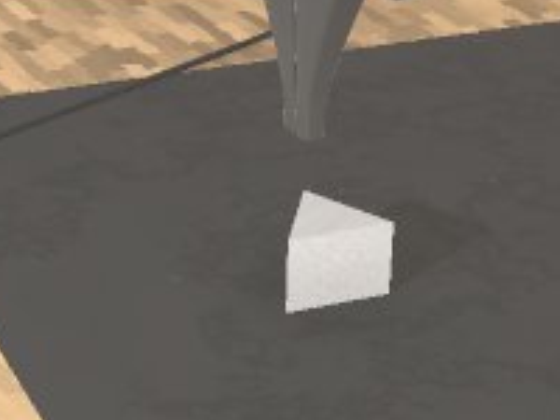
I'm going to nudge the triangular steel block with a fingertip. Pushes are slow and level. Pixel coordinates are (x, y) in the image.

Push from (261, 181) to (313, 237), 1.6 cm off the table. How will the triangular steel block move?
It slides along with almost no turn.
